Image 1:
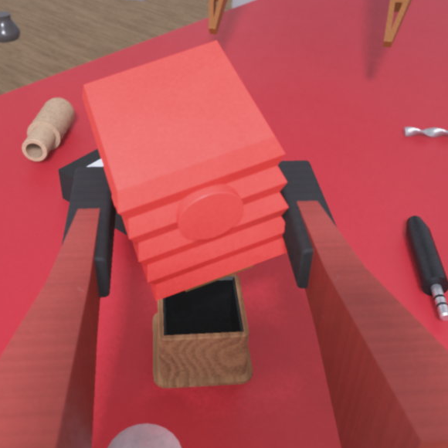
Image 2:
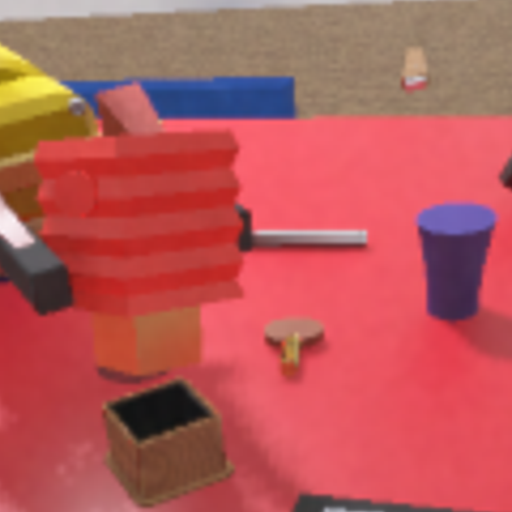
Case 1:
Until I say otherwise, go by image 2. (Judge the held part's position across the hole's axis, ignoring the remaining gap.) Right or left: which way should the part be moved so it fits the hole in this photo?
right

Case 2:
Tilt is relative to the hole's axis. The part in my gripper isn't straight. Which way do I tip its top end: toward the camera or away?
Toward the camera.

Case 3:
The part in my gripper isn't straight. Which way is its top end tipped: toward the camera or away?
Away from the camera.

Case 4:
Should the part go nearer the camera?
No

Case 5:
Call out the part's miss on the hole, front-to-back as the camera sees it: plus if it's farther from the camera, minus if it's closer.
-4.1 mm

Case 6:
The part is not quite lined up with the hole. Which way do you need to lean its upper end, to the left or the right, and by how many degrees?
To the left, 4.8°

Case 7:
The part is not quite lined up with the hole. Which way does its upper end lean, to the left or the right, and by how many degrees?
To the right, 4.8°
